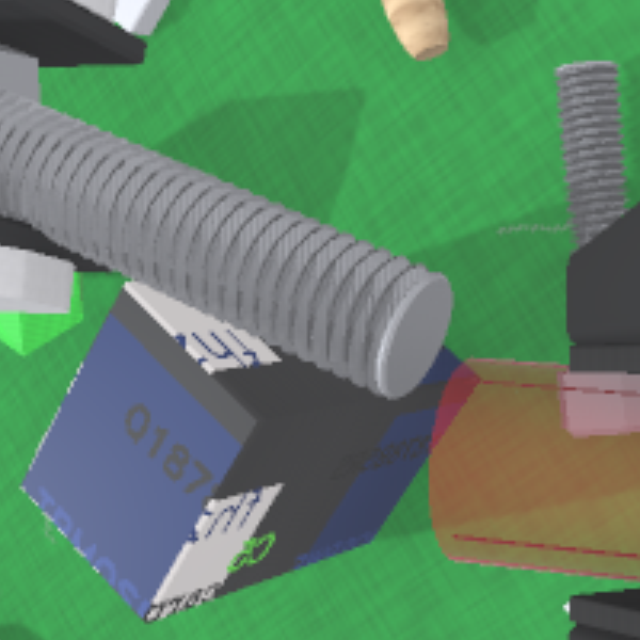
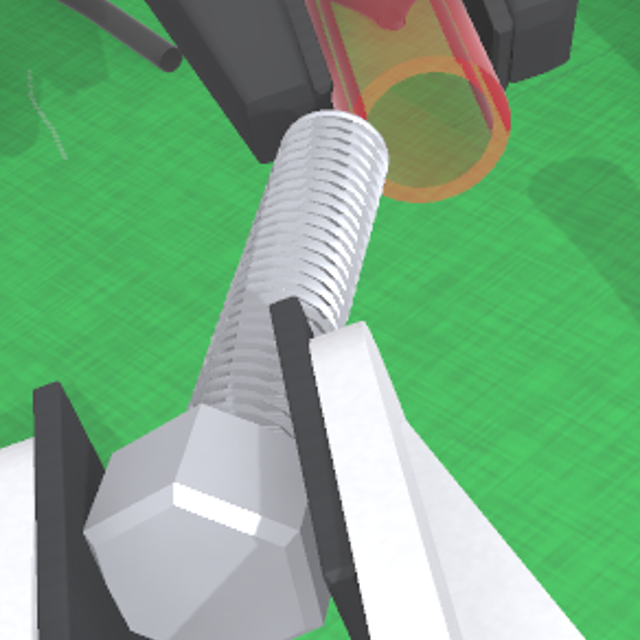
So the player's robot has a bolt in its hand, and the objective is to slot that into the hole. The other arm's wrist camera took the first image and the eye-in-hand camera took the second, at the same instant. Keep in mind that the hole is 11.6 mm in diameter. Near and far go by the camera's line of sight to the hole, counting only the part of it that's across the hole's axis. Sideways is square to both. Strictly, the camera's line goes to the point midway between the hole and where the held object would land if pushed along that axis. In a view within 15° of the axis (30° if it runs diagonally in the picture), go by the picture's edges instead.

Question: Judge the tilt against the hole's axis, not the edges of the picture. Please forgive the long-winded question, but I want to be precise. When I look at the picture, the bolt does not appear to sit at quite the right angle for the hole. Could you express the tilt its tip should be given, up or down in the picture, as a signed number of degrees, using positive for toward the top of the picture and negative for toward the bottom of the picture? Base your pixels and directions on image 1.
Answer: +18°
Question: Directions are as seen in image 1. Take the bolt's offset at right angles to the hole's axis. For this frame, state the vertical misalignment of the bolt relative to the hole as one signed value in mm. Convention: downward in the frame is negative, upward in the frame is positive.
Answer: +8 mm
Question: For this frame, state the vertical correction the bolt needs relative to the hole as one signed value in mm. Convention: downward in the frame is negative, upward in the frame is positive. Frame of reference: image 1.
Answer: -8 mm
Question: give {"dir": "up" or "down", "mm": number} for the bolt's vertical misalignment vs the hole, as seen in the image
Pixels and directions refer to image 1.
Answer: {"dir": "up", "mm": 8}
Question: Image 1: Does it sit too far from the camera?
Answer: No.
